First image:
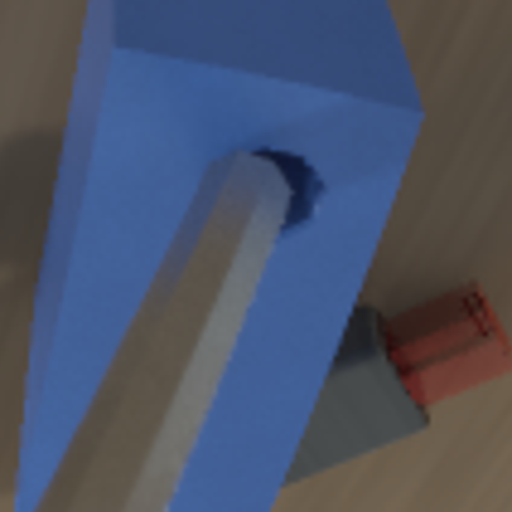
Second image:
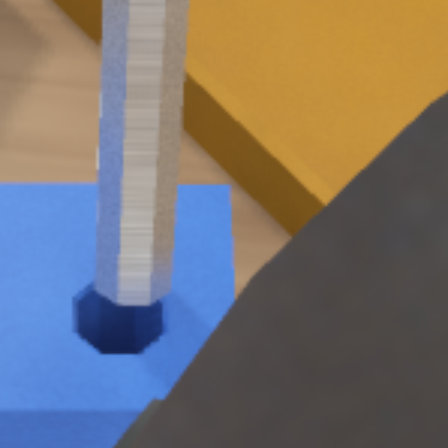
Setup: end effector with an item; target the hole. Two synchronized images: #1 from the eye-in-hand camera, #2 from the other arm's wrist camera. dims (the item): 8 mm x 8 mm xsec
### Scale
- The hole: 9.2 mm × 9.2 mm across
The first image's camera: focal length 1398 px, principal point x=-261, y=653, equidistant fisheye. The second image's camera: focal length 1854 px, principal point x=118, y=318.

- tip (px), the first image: x=246, y=191
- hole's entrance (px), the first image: x=270, y=194
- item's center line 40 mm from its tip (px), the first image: x=125, y=463
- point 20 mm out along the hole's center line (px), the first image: x=286, y=331
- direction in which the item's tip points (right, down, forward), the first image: [0.47, -0.71, 0.52]
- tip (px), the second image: x=132, y=280
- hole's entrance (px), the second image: x=119, y=314
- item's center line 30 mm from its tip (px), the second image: x=143, y=35
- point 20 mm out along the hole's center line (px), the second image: x=124, y=200
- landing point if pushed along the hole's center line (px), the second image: x=132, y=293
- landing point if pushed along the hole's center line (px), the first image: x=245, y=177

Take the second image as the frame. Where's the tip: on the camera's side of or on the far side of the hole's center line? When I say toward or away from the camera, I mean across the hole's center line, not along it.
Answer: far side

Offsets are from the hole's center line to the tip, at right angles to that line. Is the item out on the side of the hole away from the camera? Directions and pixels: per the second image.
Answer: Yes

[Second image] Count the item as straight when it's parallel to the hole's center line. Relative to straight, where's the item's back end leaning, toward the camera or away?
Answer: It's leaning away from the camera.

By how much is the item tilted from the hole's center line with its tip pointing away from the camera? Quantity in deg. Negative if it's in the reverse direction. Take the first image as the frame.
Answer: 6

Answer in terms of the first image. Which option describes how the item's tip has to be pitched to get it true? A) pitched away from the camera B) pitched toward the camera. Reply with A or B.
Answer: B

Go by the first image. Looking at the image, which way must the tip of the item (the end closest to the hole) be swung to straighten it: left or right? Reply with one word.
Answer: left

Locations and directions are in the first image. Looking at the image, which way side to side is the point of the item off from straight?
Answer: Right
